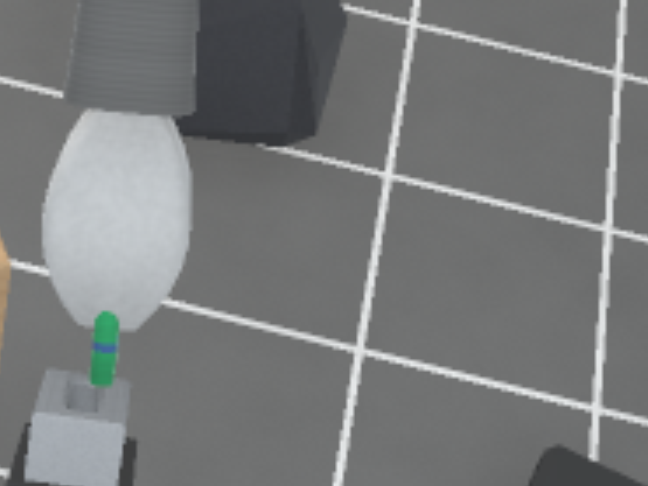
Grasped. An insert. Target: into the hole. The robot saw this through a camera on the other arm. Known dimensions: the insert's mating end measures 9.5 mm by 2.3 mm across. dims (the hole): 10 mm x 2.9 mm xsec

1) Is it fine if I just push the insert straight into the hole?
Not yet. Tilt the insert's back end 2° right and 4° to the far side, pivoting on its tip. Shift the insert 1 mm left and 7 mm to the near side. Then slide it straight in.
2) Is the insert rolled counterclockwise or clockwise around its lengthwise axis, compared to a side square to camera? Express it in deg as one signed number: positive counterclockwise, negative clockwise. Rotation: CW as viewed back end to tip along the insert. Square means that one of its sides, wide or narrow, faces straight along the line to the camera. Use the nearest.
-1
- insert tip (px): (103, 371)
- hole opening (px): (84, 395)
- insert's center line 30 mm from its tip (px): (133, 59)
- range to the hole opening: 15.4 cm
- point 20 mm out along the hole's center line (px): (113, 183)
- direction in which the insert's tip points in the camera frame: [-0.08, 0.91, 0.40]
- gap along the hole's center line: 0 mm
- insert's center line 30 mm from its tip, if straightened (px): (147, 59)
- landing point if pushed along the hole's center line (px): (102, 375)
